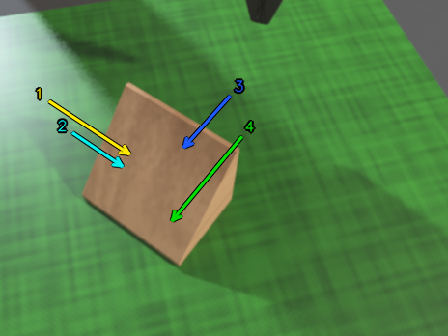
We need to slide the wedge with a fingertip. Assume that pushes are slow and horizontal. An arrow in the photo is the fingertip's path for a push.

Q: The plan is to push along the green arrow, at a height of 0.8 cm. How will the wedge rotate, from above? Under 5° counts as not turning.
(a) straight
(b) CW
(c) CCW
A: b
